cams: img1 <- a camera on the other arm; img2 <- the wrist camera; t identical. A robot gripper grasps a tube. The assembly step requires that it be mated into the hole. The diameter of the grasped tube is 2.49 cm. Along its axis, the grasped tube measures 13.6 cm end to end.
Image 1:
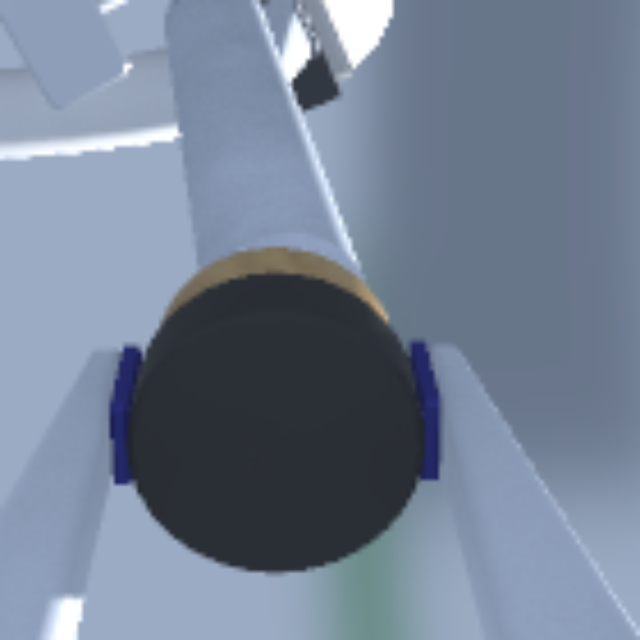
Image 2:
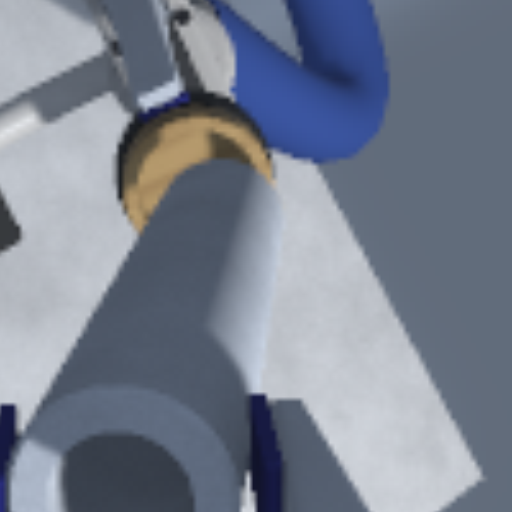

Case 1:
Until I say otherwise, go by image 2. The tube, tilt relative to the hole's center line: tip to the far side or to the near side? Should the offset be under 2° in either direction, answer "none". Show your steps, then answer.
Tip at [220, 220]
50 mm back along its center line: [197, 286]
If it were straight, that would be at [243, 303]
The difference has a component of 27.1 px to the near side
At about 5.8 px/mm, that's 27.1 / 5.8 = 4.7 mm
Its tail end leans asin(4.7 / 50) = 5° that way, so its tip points to the far side
=> far side
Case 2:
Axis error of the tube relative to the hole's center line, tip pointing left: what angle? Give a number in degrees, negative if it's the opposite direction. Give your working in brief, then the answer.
Tip at [220, 220]
50 mm back along its center line: [197, 286]
If it were straight, that would be at [243, 303]
The difference has a component of 40.6 px left
At about 6.13 px/mm, that's 40.6 / 6.13 = 6.6 mm
Its tail end leans asin(6.6 / 50) = 8° that way, so its tip points right
=> -8
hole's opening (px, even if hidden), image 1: [274, 356]
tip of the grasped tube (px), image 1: [286, 305]
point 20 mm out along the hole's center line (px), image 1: [274, 295]
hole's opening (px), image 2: [198, 190]
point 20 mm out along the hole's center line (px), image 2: [204, 215]
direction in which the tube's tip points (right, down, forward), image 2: [0.12, -0.20, 0.97]
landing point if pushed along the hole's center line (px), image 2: [212, 192]
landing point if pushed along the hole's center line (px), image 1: [288, 373]
